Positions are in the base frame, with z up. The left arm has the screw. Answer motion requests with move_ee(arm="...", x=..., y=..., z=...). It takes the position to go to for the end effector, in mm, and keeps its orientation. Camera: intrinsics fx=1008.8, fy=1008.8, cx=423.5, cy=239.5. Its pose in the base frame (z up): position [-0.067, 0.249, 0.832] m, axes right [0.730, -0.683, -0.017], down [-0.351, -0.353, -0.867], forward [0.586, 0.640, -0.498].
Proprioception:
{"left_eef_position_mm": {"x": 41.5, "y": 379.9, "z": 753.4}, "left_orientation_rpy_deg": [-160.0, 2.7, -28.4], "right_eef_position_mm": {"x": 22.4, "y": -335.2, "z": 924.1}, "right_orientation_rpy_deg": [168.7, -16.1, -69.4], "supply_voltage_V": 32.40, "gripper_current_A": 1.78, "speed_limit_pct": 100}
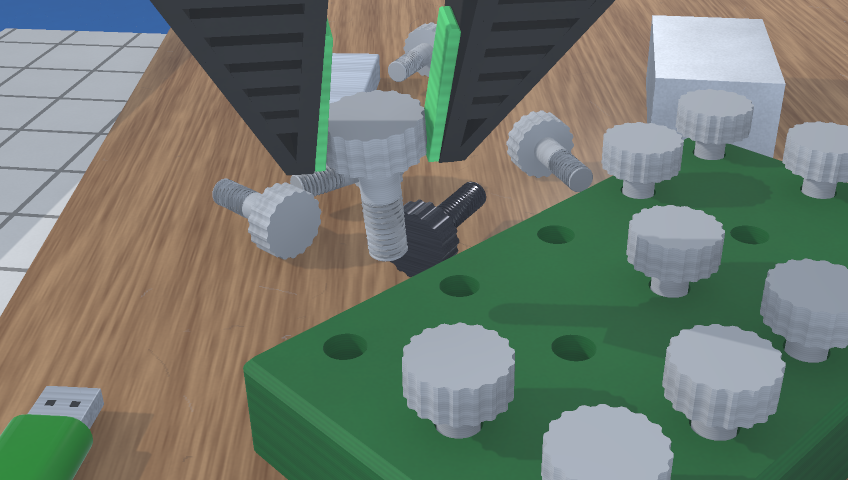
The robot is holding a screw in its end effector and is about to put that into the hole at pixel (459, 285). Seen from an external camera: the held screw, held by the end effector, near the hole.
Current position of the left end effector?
{"x": 41.5, "y": 379.9, "z": 753.4}
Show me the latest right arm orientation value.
[168.7, -16.1, -69.4]
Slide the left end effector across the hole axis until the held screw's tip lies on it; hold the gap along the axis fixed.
move_ee(arm="left", x=59.2, y=377.7, z=753.4)
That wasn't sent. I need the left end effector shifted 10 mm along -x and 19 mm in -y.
move_ee(arm="left", x=31.5, y=360.9, z=753.4)
